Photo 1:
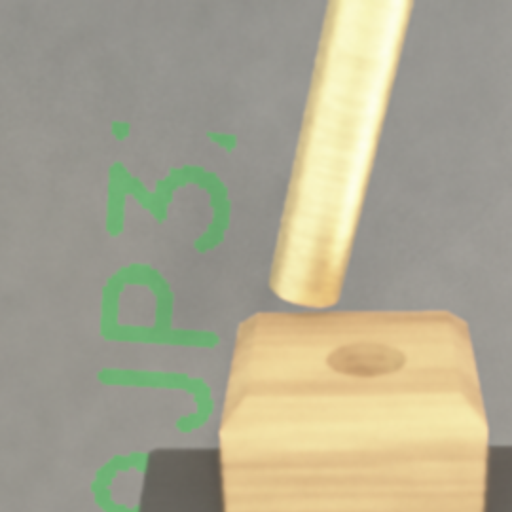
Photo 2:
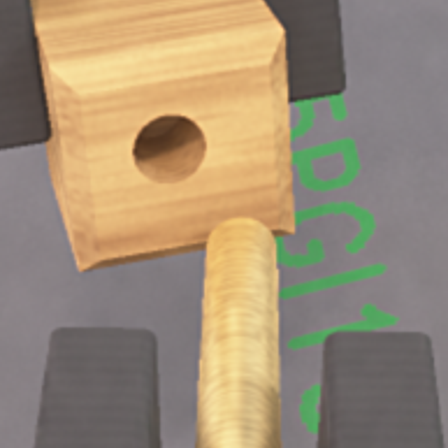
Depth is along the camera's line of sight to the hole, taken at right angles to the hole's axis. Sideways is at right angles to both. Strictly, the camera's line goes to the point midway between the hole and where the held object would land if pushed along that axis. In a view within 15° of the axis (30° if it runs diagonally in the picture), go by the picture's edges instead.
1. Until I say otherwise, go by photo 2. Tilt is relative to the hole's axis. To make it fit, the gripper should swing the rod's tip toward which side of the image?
Left
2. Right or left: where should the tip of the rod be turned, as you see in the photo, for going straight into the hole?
left
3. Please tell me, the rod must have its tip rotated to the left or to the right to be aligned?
To the left.
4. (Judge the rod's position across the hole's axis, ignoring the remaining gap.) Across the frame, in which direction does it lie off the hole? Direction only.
right
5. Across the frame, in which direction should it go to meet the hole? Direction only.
left
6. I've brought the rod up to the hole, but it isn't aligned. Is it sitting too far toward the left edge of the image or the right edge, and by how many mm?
The right edge, 2.1 mm
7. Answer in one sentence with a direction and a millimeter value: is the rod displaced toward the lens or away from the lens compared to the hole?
It is displaced 12.1 mm away from the lens.
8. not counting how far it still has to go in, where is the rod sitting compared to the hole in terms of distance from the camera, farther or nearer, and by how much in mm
farther, 12.1 mm
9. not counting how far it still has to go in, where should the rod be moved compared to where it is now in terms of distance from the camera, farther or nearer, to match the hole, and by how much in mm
nearer, 12.1 mm
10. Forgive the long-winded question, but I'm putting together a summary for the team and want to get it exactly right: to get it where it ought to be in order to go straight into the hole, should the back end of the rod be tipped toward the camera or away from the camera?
Away
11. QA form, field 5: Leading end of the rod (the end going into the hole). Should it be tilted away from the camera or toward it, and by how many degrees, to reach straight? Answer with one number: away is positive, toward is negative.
-7°
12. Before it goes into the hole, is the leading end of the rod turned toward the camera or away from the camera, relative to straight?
away
